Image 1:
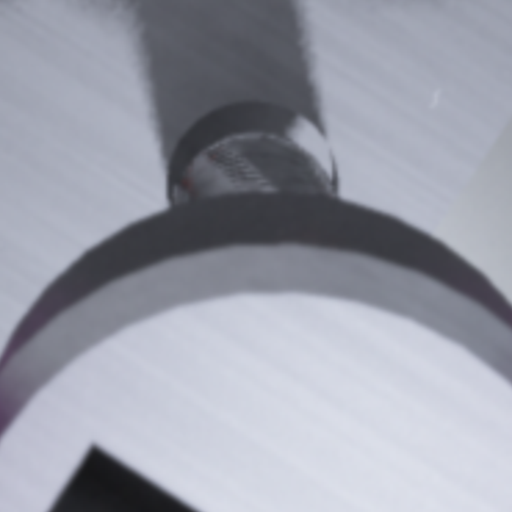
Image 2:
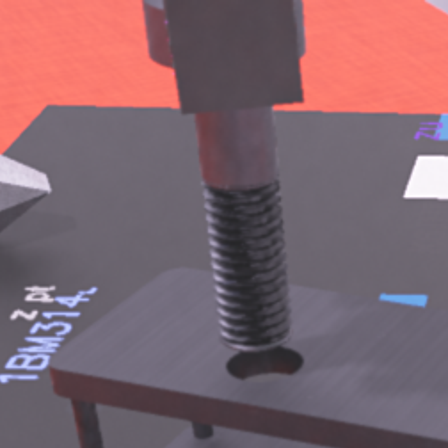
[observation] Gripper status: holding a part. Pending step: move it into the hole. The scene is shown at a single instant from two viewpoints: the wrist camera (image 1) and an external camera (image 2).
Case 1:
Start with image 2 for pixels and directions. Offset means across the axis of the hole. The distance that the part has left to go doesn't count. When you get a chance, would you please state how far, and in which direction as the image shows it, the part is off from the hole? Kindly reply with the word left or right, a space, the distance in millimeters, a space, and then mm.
left 1 mm
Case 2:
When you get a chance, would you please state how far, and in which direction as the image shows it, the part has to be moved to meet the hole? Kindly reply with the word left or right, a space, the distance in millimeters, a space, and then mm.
right 1 mm
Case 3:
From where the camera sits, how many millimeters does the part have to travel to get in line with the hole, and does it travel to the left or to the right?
1 mm, to the right
